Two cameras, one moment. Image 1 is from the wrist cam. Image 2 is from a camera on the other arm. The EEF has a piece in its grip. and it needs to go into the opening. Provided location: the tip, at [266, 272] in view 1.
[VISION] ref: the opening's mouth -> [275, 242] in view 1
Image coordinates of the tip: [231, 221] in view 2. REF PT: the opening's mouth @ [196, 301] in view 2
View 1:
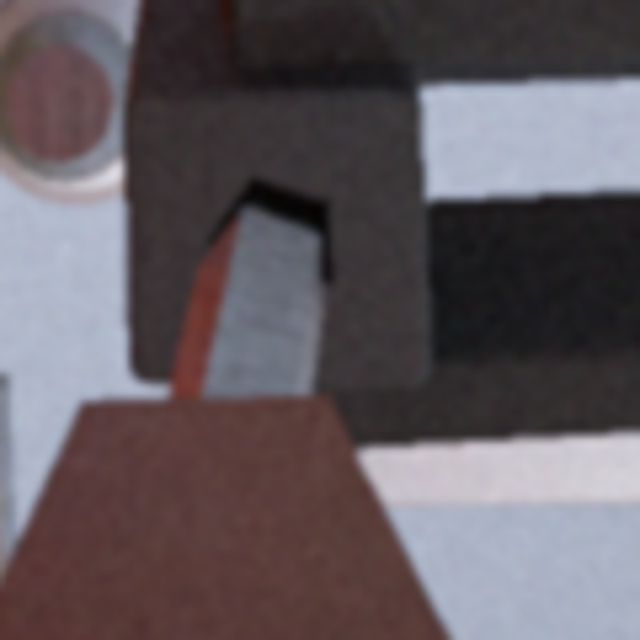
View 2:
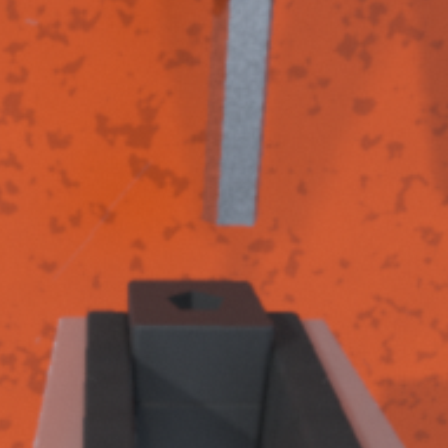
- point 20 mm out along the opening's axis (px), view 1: [275, 417]
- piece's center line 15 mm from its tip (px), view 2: [238, 111]
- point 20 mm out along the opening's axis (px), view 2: [205, 165]
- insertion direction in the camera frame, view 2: [-0.01, 0.90, 0.44]
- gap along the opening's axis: 0.0120 m
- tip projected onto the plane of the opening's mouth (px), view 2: [224, 300]
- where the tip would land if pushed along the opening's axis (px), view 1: [266, 178]
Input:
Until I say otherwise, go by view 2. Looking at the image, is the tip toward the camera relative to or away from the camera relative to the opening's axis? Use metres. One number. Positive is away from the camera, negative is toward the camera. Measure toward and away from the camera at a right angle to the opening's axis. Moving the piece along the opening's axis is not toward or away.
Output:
0.0012
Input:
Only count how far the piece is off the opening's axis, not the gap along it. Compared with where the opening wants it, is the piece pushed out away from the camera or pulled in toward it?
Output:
Pushed out
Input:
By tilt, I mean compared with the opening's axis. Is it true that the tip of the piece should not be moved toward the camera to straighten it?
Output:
Yes
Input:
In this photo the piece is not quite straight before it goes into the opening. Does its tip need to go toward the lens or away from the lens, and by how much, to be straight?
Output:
Away from the lens, 6°
